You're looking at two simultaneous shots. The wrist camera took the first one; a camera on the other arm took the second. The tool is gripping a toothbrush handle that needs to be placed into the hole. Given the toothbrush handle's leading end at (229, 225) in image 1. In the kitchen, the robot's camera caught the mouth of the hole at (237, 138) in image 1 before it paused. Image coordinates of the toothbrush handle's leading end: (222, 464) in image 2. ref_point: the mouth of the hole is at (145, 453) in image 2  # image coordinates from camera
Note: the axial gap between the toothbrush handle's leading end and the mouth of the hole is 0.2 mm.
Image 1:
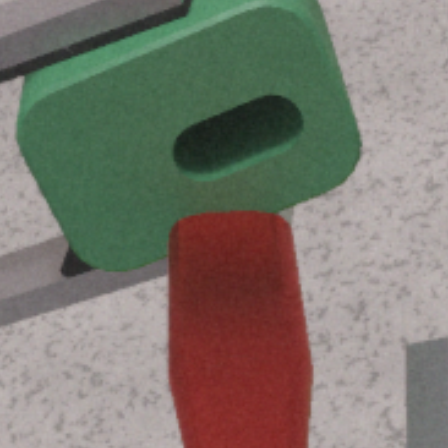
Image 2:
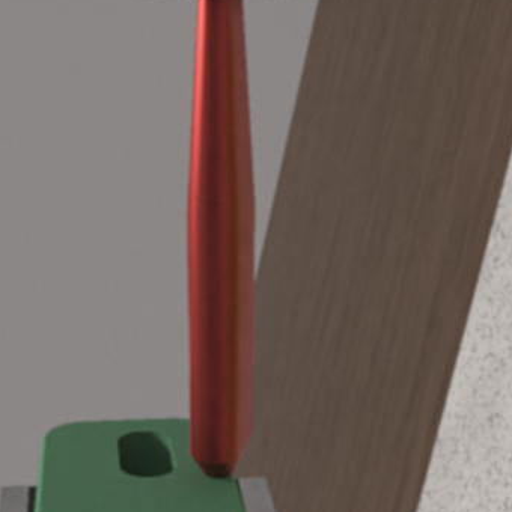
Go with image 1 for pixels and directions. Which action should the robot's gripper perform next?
Turn the toothbrush handle 21.4° counterclockwise, as seen from its rear end. Shift the toothbrush handle 2.5 mm right and 12.6 mm toward the camera. Then guide it straight in.
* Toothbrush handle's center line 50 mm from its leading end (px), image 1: (244, 424)
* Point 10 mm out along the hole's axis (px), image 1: (241, 169)
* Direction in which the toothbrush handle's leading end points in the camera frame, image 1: [-0.01, -0.44, 0.90]
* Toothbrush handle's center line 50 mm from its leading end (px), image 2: (221, 129)
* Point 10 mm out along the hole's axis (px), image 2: (144, 393)
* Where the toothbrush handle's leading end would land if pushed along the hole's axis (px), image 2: (222, 466)
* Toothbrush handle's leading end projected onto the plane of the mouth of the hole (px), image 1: (229, 224)
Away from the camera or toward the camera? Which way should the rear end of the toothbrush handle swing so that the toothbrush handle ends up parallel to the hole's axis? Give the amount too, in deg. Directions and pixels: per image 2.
Away, 0.8°
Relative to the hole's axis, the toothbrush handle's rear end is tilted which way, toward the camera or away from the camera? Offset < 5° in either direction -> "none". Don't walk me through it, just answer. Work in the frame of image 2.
none
